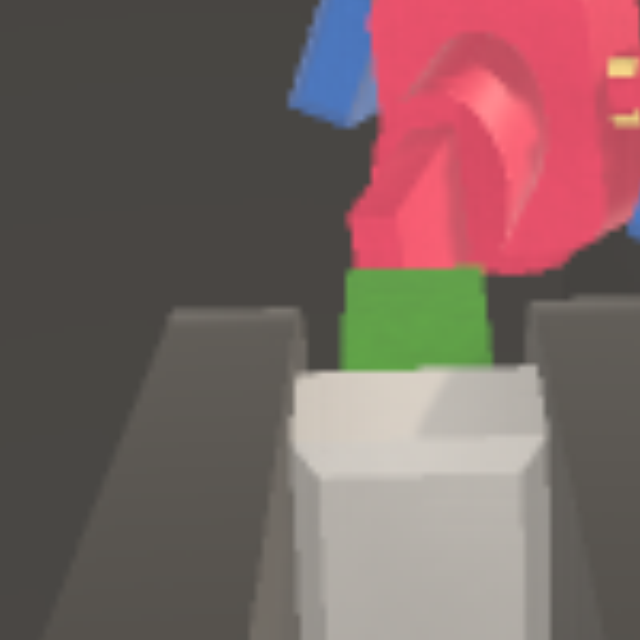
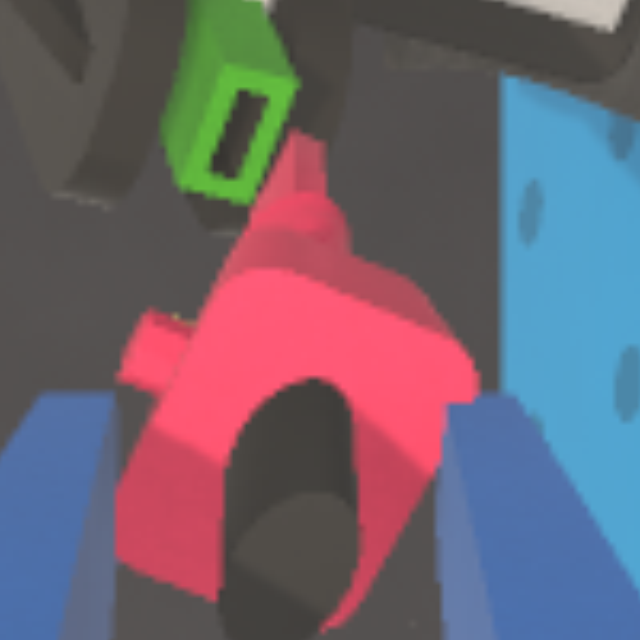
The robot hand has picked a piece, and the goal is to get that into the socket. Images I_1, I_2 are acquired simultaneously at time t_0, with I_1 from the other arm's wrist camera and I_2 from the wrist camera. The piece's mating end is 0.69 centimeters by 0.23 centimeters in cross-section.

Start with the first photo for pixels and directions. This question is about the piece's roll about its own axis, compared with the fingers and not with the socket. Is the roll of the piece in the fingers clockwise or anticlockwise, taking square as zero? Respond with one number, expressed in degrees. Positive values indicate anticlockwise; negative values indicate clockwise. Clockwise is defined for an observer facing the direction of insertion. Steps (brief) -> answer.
Across its tip, its midline runs from (357, 286) to (406, 284)
Square in the fingers, that would run from (358, 276) to (405, 294)
So it's rolled about 25° clockwise
So: -25

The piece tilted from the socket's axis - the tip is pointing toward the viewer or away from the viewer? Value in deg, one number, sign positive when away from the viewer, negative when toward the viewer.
+1

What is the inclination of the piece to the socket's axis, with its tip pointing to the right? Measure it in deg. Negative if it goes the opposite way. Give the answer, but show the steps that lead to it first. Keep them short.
Tip at (381, 285)
30 mm back along its center line: (493, 109)
If it were straight, that would be at (382, 115)
The difference has a component of 110.8 px to the right
At about 17.8 px/mm, that's 110.8 / 17.8 = 6.2 mm
Its back end leans asin(6.2 / 30) = 12° that way, so its tip points to the left
So: -12

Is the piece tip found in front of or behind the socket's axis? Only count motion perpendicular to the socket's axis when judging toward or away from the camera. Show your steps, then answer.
The first photo: tip at (381, 285), socket at (417, 382)
The second photo: tip at (286, 176), socket at (237, 134)
Let g be the gap along the axis, d the offset away from the first photo's camera, and s the offset to the right in the first photo
s ≈ -1.5 mm
In the first photo it looks 4.5 mm out along the axis: 0.35 g - 0.94 d - 0.02 s = 4.5
In the second photo it looks 3.9 mm out along the axis: 0.48 g + 0.69 d - 0.54 s = 3.9
Solving: g = 8.6 mm, d = -1.5 mm
So: in front

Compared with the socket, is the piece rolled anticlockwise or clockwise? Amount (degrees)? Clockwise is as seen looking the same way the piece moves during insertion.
clockwise, 5 degrees

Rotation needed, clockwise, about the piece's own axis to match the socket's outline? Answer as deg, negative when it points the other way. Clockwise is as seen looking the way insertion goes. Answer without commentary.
-5
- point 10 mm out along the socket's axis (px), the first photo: (415, 306)
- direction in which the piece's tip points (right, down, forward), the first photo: [-0.17, 0.37, -0.92]
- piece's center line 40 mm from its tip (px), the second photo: (288, 472)
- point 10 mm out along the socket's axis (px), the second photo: (263, 199)
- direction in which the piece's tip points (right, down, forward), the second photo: [-0.02, -0.37, 0.93]
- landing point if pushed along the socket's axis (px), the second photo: (263, 121)
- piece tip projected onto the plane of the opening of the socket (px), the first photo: (381, 350)

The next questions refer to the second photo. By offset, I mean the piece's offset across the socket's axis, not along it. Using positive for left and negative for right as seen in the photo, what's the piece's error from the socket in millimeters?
-2.1 mm

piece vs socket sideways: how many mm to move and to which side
2.1 mm, left
